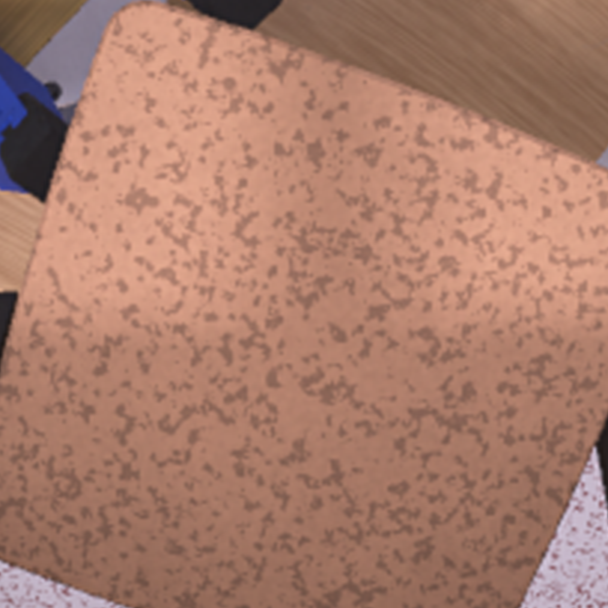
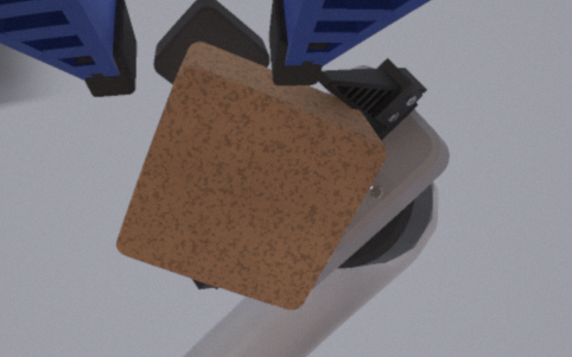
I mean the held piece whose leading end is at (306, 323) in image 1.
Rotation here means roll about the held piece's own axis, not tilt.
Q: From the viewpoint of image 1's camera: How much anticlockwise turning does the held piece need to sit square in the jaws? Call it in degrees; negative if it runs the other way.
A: 19
